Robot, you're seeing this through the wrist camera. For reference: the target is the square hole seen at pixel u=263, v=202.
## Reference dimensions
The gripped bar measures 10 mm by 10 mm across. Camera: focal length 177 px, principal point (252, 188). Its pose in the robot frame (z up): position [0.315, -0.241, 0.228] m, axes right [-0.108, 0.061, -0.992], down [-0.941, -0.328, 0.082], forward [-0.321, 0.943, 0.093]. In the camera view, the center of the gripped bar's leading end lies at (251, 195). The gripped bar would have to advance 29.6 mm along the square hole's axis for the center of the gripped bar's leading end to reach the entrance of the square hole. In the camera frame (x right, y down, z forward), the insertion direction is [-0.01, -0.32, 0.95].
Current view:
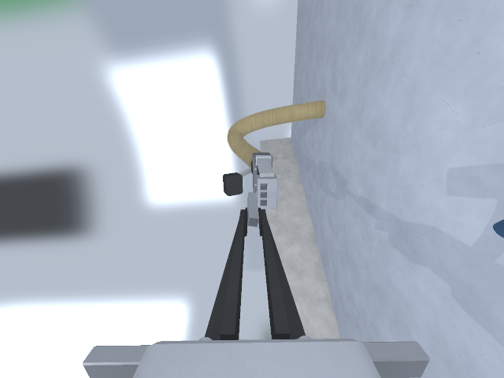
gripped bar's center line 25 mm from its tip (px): (252, 203)
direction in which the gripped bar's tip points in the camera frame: [-0.02, -0.31, 0.95]
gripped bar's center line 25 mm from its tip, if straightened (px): (251, 203)
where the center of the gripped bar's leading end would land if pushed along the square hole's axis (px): (251, 188)
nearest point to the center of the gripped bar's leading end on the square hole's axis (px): (265, 211)

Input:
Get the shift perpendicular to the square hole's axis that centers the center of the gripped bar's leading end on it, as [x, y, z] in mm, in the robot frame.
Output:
[-24.4, 1.2, -15.8]

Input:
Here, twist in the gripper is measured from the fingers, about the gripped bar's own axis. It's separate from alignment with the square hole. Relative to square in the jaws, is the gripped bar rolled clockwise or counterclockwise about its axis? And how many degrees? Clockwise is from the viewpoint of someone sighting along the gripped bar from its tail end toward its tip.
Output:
Unclear from this view: probably between 26° clockwise and 13° counterclockwise. I'd look again from closer, or from another side.

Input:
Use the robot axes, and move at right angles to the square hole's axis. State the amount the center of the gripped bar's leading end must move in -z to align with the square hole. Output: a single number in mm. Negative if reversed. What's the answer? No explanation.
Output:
16

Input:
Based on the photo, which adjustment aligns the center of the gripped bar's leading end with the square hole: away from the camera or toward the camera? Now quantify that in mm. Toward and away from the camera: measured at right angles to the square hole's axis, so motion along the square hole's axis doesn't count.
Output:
25 mm away

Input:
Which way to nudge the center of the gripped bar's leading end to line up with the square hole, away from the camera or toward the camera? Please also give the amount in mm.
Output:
25 mm away

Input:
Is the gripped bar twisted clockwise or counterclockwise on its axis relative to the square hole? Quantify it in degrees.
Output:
Unclear from this view: probably between 37° clockwise and 2° counterclockwise. A closer look or another angle would help.
